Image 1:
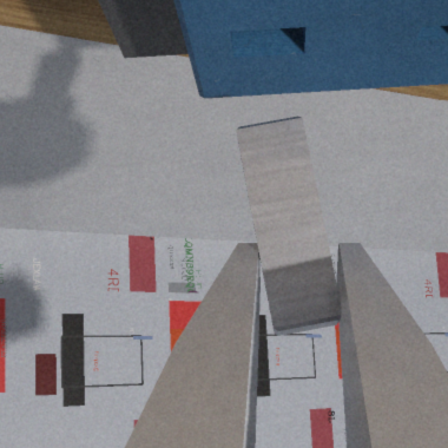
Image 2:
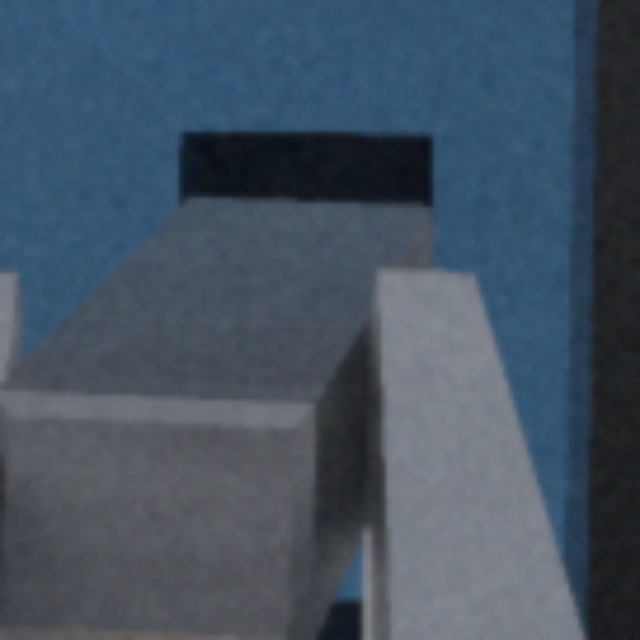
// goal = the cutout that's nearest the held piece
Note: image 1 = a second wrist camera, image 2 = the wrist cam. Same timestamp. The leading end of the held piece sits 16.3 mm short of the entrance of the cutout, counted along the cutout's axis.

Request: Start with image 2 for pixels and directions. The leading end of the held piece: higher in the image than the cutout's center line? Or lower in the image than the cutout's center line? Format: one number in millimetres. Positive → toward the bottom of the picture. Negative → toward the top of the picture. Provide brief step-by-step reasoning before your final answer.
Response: Tip at (311, 291), cutout at (304, 231)
Gap along the axis ≈ 16.3 mm
Pushed straight in, it lands at (322, 222)
Its miss has a component of 9.5 px toward the top of the picture
Scale that way ≈ 19.86 px/mm
Offset = 9.5 / 19.86 = 0.5 mm
Final answer: -0.5
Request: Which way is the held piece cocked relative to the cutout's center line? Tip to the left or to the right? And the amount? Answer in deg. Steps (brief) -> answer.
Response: Tip at (311, 291)
30 mm back along its center line: (183, 473)
If it were straight, that would be at (282, 469)
The difference has a component of 99.6 px to the left
At about 26.68 px/mm, that's 99.6 / 26.68 = 3.7 mm
Its rear end leans asin(3.7 / 30) = 7° that way, so its tip points to the right
Final answer: 7° right
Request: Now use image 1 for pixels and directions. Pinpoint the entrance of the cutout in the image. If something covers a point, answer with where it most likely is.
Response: (268, 42)
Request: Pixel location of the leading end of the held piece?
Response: (269, 129)
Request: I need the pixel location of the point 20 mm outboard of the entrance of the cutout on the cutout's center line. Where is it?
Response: (275, 147)
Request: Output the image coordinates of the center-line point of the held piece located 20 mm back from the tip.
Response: (290, 235)
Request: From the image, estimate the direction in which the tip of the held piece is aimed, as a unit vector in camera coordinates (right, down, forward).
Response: [-0.19, -0.96, 0.18]
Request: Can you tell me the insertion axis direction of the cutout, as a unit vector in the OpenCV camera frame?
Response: [-0.06, -0.98, 0.18]
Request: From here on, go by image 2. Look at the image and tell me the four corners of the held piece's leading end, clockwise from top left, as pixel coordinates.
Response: (205, 209), (422, 217), (418, 374), (199, 365)
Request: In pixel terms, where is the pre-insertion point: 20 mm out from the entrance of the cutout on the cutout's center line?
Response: (288, 320)
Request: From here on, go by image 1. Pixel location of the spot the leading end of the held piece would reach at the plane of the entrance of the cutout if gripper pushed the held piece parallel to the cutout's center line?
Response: (263, 44)
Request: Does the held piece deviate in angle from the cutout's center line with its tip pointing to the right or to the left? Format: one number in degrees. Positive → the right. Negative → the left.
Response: -7
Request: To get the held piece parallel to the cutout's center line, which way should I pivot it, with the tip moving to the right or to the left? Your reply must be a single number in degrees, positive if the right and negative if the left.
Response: 7
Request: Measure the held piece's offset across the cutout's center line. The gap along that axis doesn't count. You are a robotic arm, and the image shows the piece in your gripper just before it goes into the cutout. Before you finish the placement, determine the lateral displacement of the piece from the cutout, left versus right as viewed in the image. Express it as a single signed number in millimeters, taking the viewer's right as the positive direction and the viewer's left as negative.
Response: -0.9 mm
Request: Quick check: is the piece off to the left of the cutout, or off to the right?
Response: It's off to the left.
